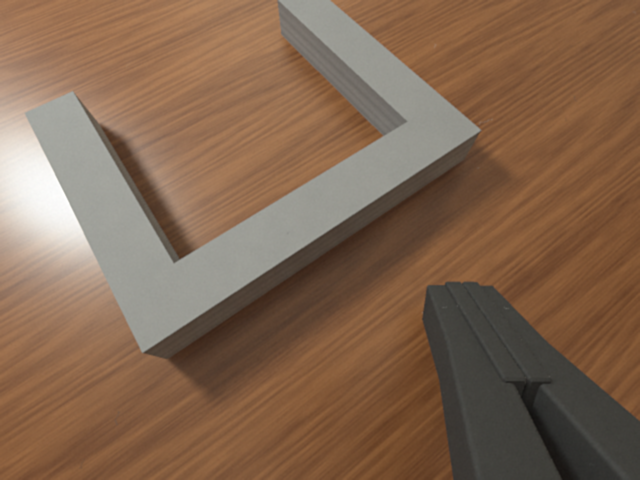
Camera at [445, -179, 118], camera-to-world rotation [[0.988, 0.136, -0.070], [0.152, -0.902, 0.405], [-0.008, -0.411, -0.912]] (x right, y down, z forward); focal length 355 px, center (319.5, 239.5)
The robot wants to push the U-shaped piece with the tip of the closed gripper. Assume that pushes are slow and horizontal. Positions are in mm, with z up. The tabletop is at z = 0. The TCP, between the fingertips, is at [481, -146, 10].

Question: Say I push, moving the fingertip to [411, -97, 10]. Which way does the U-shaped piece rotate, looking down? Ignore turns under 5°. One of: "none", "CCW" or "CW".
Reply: none

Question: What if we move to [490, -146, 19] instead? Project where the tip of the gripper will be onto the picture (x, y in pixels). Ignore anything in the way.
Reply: [498, 301]
